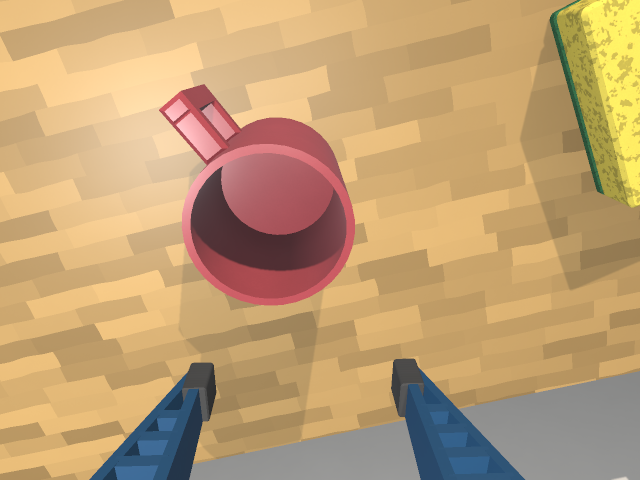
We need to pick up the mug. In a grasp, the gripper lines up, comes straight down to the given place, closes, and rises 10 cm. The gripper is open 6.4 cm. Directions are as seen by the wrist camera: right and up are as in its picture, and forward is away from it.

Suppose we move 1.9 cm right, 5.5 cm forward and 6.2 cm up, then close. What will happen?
It's held firmly, and lifts cleanly.

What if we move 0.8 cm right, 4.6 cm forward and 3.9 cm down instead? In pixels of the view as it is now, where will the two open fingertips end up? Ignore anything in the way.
(256, 431) and (393, 427)

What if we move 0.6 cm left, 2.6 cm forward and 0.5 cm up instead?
(215, 347) and (367, 344)

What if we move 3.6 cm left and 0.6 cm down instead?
(116, 395) and (294, 391)

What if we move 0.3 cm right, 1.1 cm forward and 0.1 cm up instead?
(230, 366) and (395, 363)
